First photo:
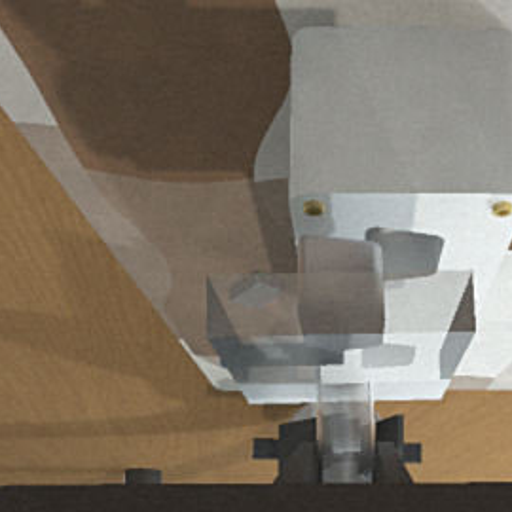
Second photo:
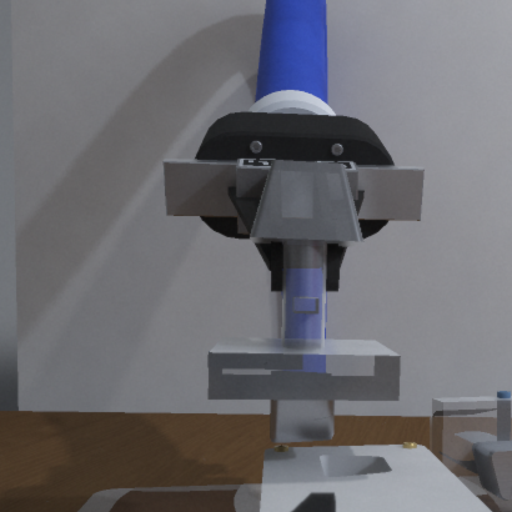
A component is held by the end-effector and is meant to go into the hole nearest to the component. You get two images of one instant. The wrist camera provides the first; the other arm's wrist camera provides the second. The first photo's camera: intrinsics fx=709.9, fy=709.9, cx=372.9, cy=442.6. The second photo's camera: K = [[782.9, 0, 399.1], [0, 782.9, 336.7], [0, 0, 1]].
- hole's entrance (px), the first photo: (402, 257)
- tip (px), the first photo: (341, 262)
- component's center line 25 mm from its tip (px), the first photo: (343, 361)
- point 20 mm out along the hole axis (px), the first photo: (403, 329)
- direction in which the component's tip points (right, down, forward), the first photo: [-0.03, -0.99, 0.17]
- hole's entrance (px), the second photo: (355, 464)
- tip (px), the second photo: (300, 433)
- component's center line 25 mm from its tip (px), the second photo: (302, 354)
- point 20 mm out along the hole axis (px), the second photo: (355, 398)
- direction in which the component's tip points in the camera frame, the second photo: [-0.03, 1.00, 0.07]
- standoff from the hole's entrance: 7.8 mm
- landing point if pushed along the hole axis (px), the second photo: (300, 457)
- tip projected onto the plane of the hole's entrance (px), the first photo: (341, 232)
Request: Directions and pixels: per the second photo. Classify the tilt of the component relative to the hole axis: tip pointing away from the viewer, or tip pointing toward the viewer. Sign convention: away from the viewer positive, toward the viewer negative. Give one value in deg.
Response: +1.4
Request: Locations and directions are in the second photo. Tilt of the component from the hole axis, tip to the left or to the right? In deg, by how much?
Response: 1.5° left
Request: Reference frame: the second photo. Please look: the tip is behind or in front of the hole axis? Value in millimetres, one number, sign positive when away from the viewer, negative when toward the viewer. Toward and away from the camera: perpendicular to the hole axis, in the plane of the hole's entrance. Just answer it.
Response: +12.0
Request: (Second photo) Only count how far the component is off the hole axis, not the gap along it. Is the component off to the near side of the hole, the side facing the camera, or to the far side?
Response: far
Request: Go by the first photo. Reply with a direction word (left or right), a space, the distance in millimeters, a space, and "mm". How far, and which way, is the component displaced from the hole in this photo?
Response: left 15.5 mm
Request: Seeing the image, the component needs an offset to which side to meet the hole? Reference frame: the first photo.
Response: The right
